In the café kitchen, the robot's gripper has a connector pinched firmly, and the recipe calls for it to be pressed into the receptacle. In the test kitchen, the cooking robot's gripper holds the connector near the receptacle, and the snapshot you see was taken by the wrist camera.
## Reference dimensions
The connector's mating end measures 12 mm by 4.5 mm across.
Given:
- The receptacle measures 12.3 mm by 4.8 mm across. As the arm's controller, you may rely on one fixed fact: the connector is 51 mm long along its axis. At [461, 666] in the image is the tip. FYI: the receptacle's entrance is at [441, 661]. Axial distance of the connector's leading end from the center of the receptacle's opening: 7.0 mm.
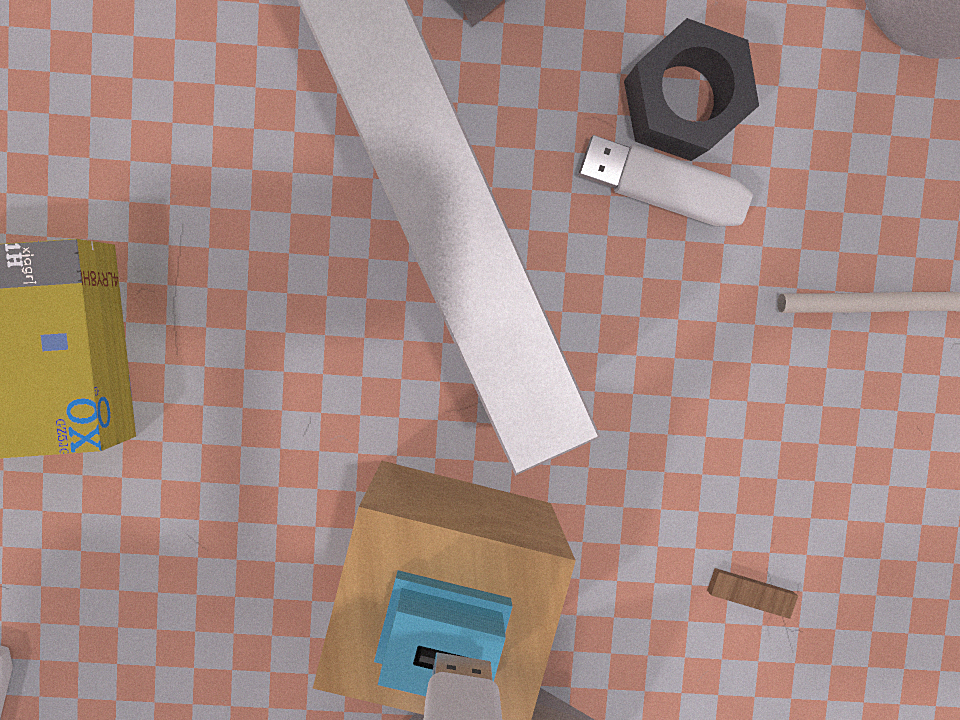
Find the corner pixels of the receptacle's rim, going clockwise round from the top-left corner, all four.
[417, 645], [470, 657], [465, 677], [412, 665]
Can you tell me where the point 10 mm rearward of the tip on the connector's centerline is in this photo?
[462, 690]
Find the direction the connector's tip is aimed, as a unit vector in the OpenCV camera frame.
[-0.03, -0.06, 1.00]
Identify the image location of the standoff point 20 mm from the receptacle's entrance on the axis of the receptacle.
[438, 712]
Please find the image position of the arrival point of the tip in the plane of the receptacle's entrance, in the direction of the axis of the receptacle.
[461, 650]
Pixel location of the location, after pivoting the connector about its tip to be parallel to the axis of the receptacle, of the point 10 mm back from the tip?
[461, 691]
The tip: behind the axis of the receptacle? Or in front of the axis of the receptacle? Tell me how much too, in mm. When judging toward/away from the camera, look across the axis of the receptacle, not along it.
3 mm in front
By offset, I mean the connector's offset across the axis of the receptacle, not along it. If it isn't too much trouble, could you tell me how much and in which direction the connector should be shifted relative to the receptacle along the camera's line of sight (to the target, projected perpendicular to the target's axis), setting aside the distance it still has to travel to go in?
3 mm away from the camera
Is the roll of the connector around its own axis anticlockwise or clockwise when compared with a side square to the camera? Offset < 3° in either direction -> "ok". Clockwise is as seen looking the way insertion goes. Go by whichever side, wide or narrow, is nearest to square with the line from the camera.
clockwise
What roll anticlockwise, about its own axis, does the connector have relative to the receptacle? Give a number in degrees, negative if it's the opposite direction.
+4
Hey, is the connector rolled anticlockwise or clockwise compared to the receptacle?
anticlockwise
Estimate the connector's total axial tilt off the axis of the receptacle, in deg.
1
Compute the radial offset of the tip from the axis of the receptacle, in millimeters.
5
